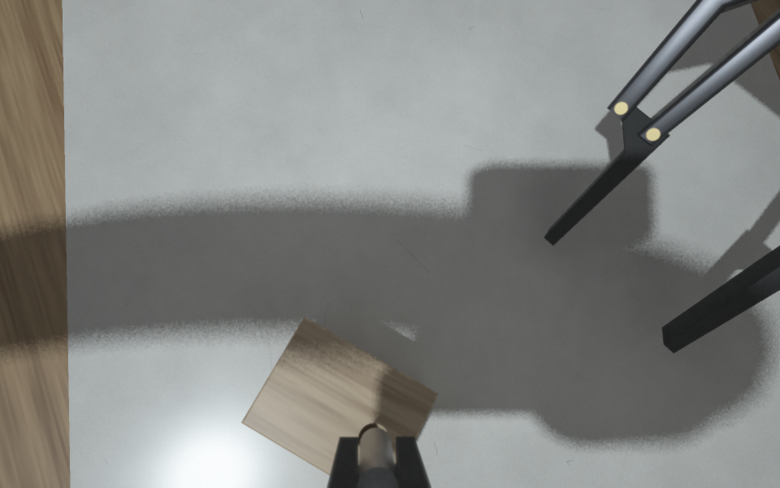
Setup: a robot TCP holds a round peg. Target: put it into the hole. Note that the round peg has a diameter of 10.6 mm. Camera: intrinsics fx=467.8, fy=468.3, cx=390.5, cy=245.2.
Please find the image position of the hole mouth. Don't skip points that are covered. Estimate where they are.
(373, 439)
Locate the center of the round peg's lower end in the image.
(375, 444)
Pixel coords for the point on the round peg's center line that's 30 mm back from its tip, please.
(377, 476)
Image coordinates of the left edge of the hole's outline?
(357, 439)
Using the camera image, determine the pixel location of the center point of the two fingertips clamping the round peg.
(376, 465)
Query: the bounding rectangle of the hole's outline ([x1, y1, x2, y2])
[358, 423, 388, 456]
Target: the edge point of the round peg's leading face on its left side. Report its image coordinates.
(360, 444)
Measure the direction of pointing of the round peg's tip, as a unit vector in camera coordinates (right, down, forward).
[-0.04, 0.13, 0.99]
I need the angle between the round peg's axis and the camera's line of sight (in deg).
16 deg
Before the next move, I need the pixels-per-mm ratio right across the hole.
2.8
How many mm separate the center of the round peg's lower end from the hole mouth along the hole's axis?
Unclear when looking along the axis: probably 0 to 16 mm. A side view would settle it.
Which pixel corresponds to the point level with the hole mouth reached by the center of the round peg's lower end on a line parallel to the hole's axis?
(375, 438)
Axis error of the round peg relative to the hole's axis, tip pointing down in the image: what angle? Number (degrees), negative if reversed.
-5
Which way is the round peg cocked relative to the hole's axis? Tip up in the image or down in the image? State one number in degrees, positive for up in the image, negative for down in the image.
+5
